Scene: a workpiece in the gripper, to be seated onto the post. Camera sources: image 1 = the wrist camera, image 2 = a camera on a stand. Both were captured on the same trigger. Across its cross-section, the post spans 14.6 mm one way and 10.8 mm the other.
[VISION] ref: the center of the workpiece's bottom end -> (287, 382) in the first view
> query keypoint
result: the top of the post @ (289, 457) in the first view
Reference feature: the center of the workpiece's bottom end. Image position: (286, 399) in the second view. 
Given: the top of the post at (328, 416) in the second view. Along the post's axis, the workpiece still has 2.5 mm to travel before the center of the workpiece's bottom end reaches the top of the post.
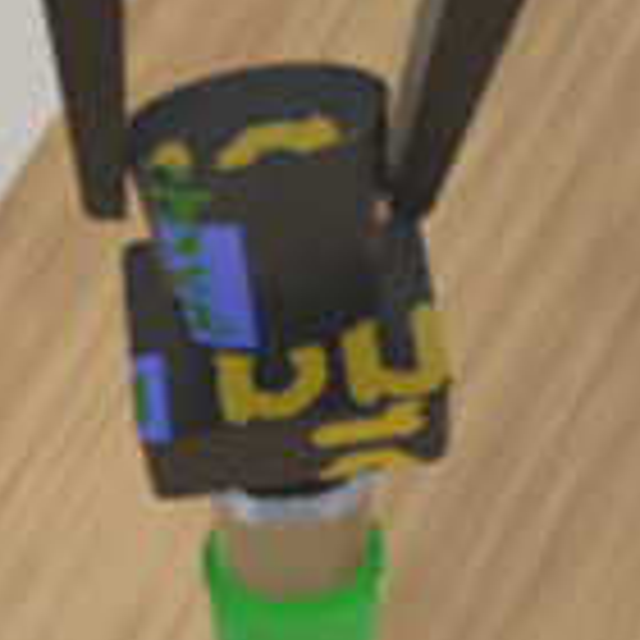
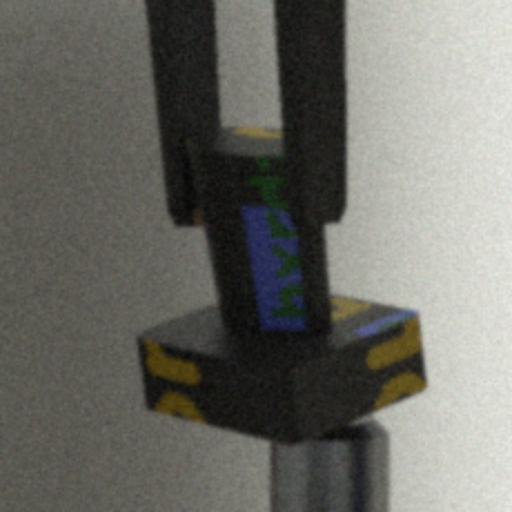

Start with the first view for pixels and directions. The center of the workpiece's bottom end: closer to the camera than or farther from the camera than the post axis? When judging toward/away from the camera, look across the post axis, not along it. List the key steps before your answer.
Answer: The first view: leading end at (287, 382), post at (289, 457)
The second view: leading end at (286, 399), post at (328, 416)
Let g be the gap along the axis, d the offset away from the first view's camera, and s the offset to the right in the first view
s ≈ -0.1 mm
In the first view it looks 6.3 mm out along the axis: 0.43 g + 0.9 d = 6.3
In the second view it looks 1.9 mm out along the axis: 0.98 g - 0.11 d + 0.14 s = 1.9
Solving: g = 2.6 mm, d = 5.8 mm
Answer: farther
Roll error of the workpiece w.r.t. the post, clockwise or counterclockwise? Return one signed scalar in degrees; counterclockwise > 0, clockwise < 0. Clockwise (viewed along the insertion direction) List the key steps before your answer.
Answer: Across its leading end, its midline runs from (144, 405) to (433, 359)
Matched to the post, that would run from (143, 402) to (433, 362)
So it's rolled about 1° counterclockwise
Answer: 1
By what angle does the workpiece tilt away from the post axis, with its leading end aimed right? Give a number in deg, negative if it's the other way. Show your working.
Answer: Leading end at (287, 382)
20 mm back along its center line: (265, 211)
If it were straight, that would be at (283, 250)
The difference has a component of 17.2 px left
At about 13.77 px/mm, that's 17.2 / 13.77 = 1.2 mm
Its rear end leans asin(1.2 / 20) = 3° that way, so its leading end points right
Answer: 3
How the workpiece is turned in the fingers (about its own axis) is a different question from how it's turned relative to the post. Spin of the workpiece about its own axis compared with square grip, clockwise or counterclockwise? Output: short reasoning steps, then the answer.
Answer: Across its leading end, its midline runs from (144, 405) to (433, 359)
Square in the fingers, that would run from (143, 396) to (434, 367)
So it's rolled about 4° counterclockwise
Answer: counterclockwise
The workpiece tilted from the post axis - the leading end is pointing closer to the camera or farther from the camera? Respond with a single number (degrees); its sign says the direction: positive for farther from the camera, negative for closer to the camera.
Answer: -10
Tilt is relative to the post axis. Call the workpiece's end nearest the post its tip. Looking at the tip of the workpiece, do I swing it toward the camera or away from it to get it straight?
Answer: Away
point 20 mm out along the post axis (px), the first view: (286, 339)
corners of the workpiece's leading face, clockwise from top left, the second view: (140, 410), (279, 353), (434, 388), (293, 449)
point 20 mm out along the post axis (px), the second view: (325, 234)
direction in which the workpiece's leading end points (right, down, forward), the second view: [0.14, 0.96, 0.24]
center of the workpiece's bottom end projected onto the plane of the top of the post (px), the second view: (286, 422)
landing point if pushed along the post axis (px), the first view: (287, 396)
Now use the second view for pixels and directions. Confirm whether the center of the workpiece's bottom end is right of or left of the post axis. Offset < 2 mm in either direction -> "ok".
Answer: left
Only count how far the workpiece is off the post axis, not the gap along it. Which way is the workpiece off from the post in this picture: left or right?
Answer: left
